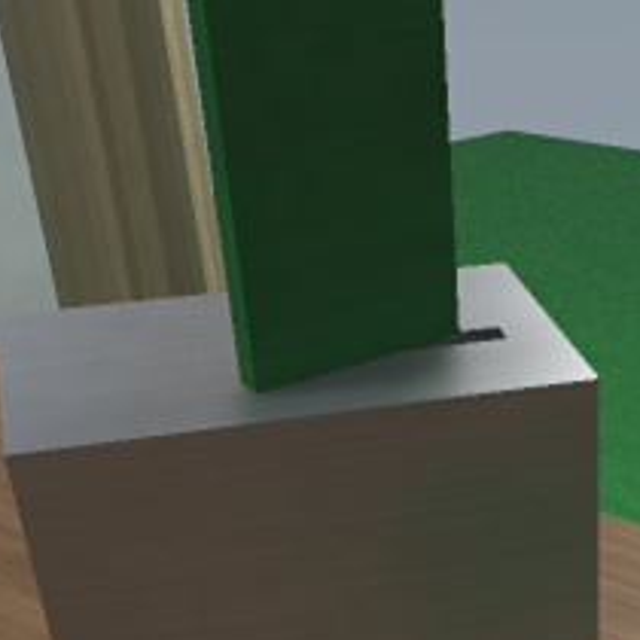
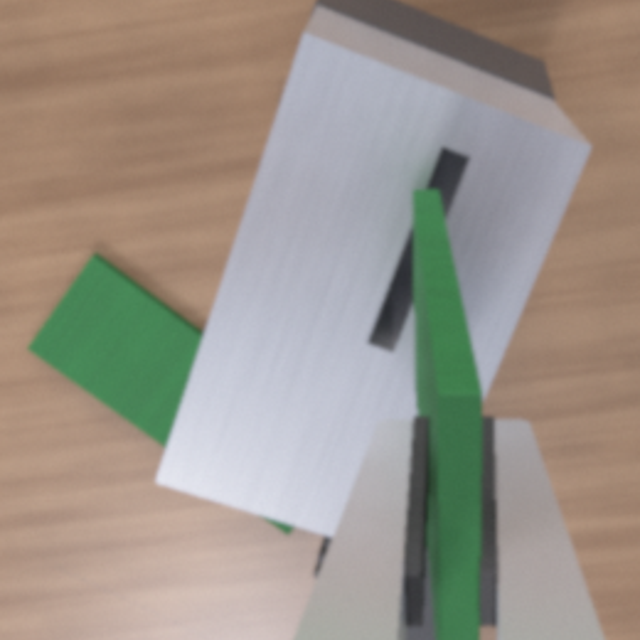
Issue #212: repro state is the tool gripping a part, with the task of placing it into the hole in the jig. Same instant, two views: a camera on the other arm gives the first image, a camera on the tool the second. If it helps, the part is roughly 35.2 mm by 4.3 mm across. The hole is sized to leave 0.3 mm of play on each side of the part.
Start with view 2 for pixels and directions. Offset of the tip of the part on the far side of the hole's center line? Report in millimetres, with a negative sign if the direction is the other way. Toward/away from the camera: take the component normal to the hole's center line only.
+7.1

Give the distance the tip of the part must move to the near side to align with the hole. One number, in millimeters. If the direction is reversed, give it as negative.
+7.1

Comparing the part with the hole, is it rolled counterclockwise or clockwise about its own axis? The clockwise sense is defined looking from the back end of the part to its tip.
Counterclockwise

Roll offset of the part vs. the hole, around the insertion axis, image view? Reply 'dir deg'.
ccw 21
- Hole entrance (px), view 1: [388, 346]
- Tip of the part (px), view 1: [354, 359]
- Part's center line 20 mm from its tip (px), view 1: [341, 224]
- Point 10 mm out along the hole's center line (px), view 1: [383, 281]
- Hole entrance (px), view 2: [417, 252]
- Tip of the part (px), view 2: [426, 293]
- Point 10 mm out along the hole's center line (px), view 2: [419, 269]
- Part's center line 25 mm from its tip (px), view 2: [432, 340]
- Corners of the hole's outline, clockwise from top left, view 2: [441, 146], [470, 157], [393, 353], [366, 343]
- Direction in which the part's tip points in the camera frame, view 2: [-0.07, -0.39, 0.92]
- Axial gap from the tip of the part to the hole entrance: 0.3 mm
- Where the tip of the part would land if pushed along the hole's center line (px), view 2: [426, 293]
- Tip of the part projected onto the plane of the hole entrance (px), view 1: [354, 361]

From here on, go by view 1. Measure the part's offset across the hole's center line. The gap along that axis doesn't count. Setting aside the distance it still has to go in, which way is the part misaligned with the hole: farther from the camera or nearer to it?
Nearer

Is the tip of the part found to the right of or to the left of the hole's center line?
Left

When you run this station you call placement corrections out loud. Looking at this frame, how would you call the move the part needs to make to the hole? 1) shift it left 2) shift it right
2
